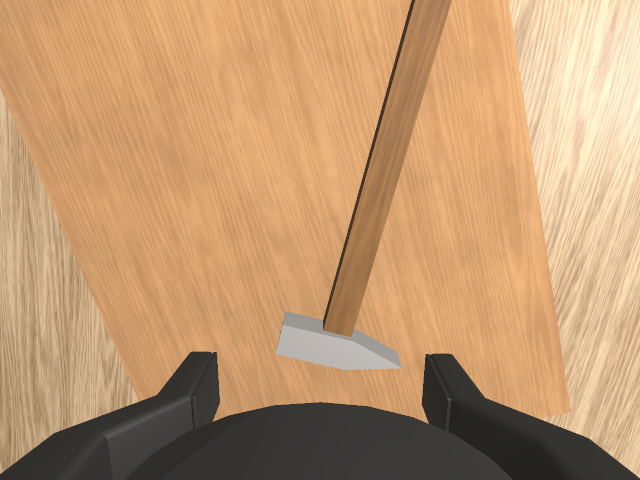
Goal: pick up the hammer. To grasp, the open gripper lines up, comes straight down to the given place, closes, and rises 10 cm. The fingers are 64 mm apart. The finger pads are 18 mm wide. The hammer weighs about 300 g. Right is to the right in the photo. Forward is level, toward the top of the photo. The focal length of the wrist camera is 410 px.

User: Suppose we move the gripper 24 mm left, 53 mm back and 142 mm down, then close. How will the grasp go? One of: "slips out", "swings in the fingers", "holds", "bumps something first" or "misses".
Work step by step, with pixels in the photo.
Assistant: Open fingertips: (240, 327) and (333, 328)
Their height above the table: 17 mm
Way in: a finger hits the hammer at (334, 343).
Answer: bumps something first

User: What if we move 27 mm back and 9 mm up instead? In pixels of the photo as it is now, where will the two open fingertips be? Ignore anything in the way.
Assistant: (216, 471) and (425, 473)

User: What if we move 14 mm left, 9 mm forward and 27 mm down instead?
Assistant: (197, 314) and (369, 315)

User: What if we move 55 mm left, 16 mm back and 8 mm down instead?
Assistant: (67, 404) and (253, 406)

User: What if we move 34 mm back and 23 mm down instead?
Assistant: (238, 422) and (403, 424)

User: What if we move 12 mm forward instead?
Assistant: (216, 342) and (425, 343)

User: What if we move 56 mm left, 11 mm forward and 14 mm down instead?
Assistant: (64, 324) and (251, 326)
